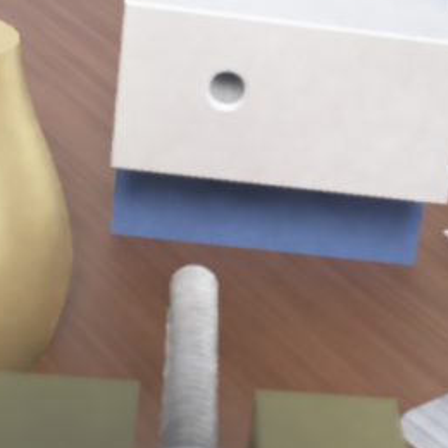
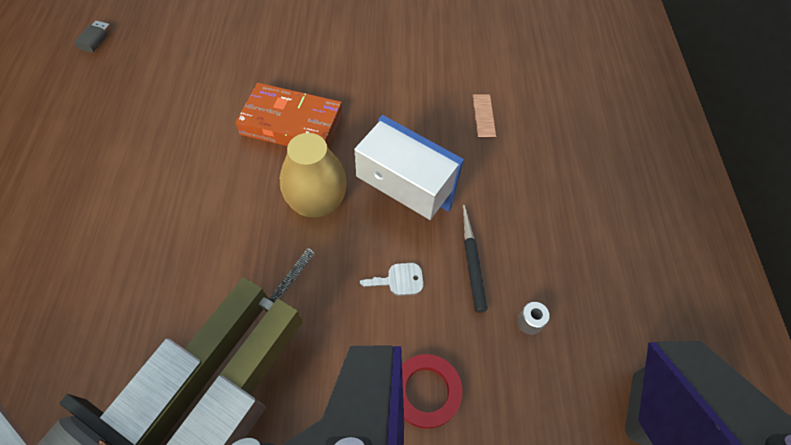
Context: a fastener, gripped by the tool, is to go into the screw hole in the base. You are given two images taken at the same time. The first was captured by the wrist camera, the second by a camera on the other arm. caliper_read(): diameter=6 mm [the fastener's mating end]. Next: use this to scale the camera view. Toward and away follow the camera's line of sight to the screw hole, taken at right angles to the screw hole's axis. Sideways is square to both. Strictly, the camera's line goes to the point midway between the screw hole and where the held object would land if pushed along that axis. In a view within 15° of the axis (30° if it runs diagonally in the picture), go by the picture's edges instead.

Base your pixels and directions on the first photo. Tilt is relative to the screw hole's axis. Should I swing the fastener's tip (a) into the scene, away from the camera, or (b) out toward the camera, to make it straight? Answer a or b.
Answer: a
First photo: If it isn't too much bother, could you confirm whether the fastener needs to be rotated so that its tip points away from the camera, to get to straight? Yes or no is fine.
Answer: Yes
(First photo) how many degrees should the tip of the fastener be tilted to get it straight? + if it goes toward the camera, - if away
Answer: -2°
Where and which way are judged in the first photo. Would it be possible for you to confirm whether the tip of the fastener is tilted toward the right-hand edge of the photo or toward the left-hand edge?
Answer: It is tilted toward the left-hand edge.
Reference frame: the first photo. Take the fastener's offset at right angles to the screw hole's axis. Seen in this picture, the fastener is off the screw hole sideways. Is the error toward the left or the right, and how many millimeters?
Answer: Toward the left, 1.8 mm
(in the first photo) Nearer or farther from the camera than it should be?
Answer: farther
